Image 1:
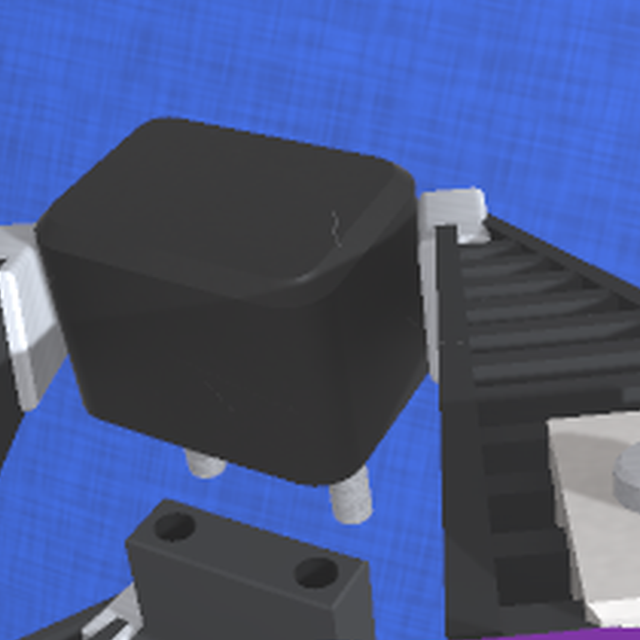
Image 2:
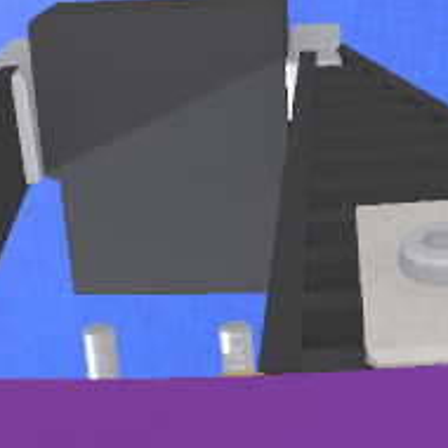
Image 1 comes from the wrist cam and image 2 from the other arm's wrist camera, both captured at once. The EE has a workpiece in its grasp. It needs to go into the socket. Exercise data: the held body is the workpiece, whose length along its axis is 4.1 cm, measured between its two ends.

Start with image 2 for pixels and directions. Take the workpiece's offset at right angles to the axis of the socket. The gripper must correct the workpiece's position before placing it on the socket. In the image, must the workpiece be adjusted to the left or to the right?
To the right
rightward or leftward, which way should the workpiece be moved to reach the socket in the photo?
rightward
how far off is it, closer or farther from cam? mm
farther, 3.8 mm
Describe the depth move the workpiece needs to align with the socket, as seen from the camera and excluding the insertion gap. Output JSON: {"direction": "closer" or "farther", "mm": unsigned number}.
{"direction": "closer", "mm": 3.8}
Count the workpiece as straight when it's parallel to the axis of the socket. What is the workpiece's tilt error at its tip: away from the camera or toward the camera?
The tip is off by 5° away from the camera.
